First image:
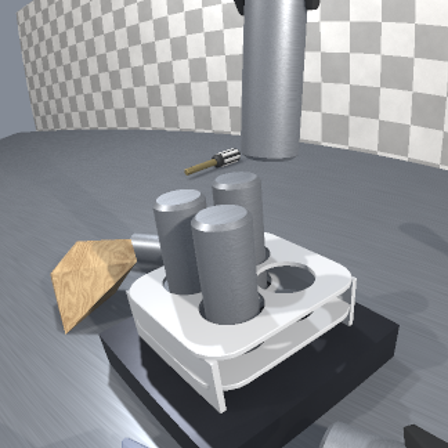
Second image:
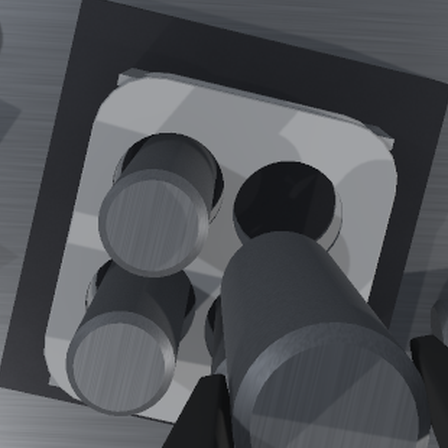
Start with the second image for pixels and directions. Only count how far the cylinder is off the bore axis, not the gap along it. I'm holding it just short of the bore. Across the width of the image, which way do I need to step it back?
To the right.
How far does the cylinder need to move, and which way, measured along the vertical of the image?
1.7 mm toward the top
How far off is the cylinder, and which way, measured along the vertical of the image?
1.7 mm toward the bottom
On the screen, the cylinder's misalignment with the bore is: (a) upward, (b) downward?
(b) downward
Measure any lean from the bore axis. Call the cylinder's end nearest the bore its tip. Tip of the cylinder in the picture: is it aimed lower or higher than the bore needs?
lower
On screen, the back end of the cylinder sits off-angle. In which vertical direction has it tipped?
Up
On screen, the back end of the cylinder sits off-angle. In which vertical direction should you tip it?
Down
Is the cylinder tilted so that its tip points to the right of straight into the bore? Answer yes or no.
no
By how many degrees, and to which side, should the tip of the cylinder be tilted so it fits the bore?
2° to the right
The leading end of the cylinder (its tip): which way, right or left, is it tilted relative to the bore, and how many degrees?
Left, 2°
